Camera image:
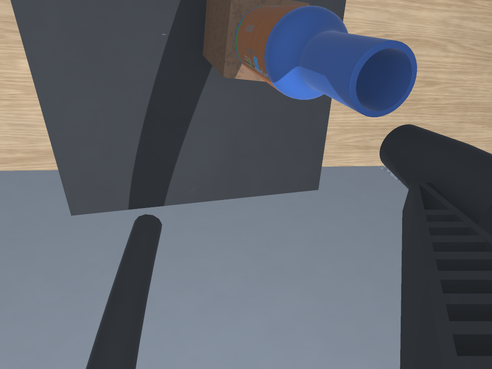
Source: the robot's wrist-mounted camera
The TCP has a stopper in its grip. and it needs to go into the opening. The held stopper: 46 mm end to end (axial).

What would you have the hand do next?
Shift the stopper 17.5 mm toward the top of the picture and 13.5 mm nearer to the camera. Then push it straight in.

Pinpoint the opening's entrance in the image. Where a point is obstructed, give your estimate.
(384, 81)

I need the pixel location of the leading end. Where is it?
(401, 146)

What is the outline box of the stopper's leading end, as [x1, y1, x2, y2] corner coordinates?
[379, 124, 422, 167]

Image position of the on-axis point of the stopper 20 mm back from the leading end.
(440, 171)

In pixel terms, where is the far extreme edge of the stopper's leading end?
(417, 153)

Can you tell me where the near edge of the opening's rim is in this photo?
(361, 69)

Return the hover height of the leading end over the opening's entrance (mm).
10.0

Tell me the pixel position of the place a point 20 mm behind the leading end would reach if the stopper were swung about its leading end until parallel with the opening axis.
(442, 170)

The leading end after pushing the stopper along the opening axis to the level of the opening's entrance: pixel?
(384, 137)
